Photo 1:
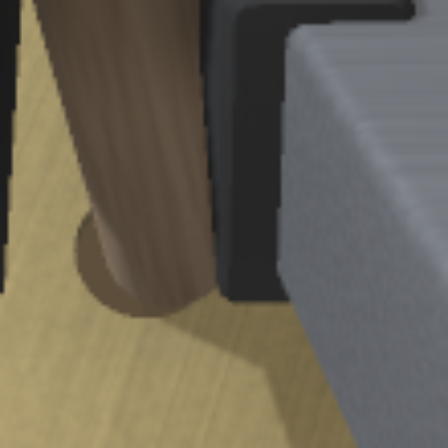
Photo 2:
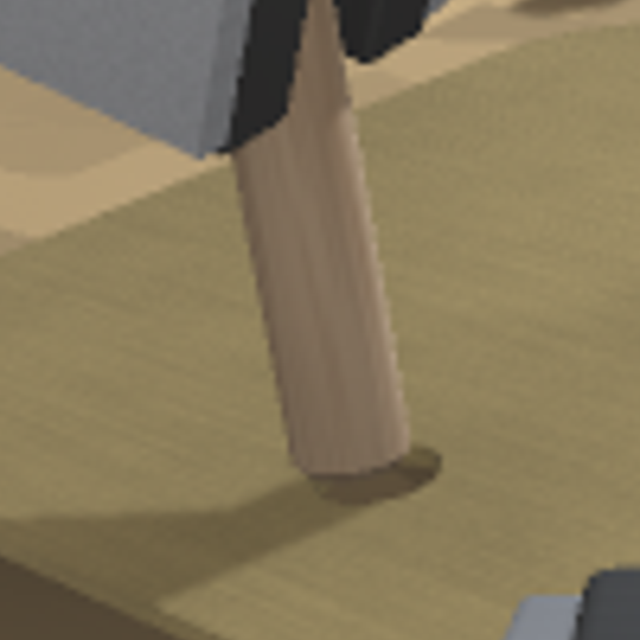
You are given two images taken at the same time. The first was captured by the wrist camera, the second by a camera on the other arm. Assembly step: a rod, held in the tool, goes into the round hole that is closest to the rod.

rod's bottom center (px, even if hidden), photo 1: [171, 250]
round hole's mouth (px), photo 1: [146, 249]
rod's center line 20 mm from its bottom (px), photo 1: [141, 111]
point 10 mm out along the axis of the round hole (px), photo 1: [148, 181]
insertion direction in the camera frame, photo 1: [0.00, 0.60, 0.80]
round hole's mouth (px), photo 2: [377, 473]
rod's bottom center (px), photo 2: [354, 466]
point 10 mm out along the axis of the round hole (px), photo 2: [348, 349]
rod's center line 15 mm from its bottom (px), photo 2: [317, 268]
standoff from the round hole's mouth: 0.0013 m
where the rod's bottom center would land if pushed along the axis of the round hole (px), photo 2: [357, 482]
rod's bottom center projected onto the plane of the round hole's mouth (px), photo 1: [171, 259]

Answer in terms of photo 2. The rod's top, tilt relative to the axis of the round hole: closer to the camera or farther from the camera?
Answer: farther

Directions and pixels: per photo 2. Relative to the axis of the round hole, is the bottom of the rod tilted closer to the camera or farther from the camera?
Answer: closer

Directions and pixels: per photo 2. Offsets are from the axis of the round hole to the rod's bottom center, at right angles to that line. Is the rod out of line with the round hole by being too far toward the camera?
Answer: Yes

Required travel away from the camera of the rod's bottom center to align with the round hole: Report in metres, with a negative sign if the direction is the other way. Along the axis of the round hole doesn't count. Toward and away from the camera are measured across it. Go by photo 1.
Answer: 0.0006
